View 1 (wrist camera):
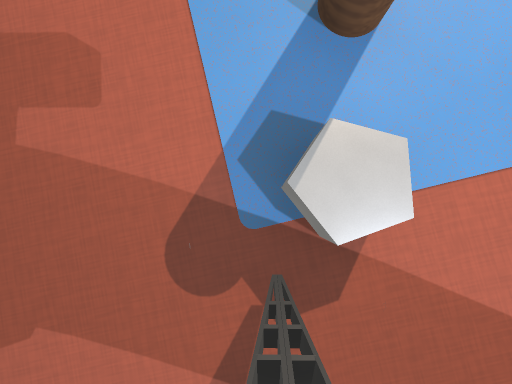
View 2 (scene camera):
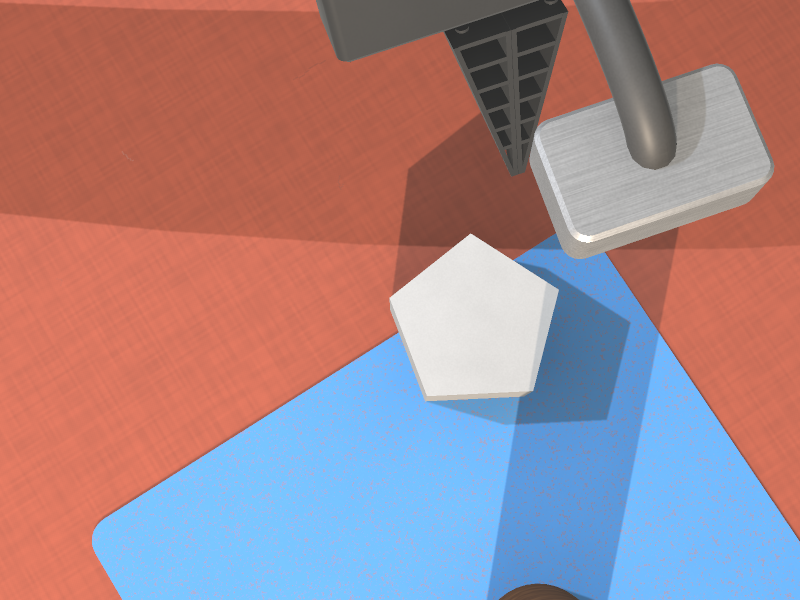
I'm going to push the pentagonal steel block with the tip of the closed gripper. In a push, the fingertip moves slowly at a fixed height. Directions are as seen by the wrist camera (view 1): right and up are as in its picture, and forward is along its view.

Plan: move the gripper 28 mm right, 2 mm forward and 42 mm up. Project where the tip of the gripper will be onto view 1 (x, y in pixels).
[321, 210]

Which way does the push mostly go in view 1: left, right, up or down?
up

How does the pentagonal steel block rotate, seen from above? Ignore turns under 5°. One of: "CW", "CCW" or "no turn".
no turn

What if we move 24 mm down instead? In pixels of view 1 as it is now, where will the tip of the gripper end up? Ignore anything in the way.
[276, 316]

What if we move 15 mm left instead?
[252, 278]

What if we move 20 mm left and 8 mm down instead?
[245, 290]
